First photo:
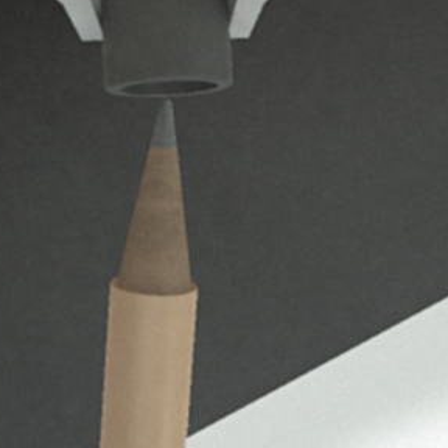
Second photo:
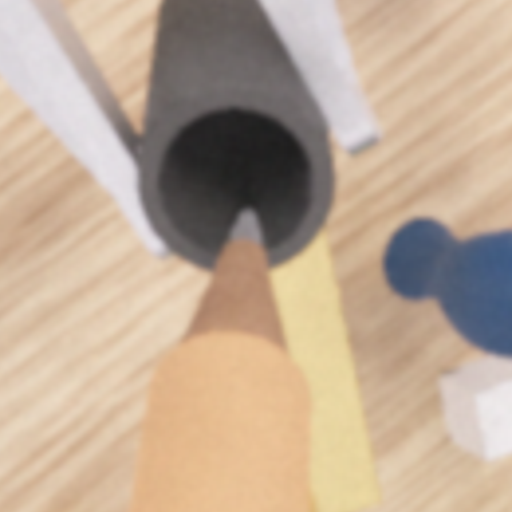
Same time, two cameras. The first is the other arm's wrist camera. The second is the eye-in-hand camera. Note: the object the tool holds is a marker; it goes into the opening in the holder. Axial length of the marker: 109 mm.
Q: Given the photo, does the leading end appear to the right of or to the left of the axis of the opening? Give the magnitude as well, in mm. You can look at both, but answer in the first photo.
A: left, 1 mm
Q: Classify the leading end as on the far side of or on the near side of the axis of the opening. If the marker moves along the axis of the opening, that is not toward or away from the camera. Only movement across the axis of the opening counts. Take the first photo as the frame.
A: far side
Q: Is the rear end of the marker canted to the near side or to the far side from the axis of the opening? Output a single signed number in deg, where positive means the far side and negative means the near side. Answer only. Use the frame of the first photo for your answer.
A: 5
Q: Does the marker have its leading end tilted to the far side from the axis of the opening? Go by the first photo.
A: no
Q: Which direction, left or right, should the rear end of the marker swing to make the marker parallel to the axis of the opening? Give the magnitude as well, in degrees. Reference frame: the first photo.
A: right, 7°
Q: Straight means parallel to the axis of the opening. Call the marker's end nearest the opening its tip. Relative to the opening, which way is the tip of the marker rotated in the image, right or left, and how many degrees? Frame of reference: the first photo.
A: Right, 7 degrees
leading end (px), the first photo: [166, 99]
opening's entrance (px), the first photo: [169, 88]
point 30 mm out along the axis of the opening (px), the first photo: [176, 242]
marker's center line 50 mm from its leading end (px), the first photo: [150, 343]
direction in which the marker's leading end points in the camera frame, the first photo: [0.07, -1.00, -0.07]
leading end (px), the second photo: [248, 217]
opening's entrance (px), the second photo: [236, 184]
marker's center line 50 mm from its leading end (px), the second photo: [222, 474]
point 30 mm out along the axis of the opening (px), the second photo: [236, 290]
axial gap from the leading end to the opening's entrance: 2 mm
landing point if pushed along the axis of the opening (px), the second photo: [247, 211]
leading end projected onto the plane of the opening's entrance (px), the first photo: [166, 91]
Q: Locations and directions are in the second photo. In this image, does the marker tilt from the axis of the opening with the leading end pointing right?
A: yes
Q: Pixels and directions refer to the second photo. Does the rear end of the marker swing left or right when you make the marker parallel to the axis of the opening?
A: right
